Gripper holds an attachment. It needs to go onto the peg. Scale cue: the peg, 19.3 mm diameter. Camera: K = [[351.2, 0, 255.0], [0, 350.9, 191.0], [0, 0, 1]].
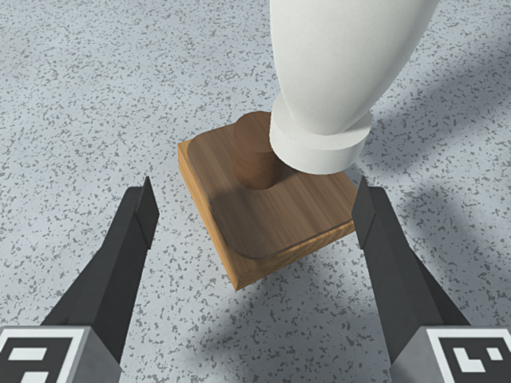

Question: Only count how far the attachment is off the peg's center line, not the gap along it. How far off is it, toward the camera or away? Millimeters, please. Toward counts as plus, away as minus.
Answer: +2.5 mm
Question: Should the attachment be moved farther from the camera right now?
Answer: Yes
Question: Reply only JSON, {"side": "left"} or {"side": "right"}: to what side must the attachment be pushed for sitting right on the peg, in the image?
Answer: {"side": "left"}
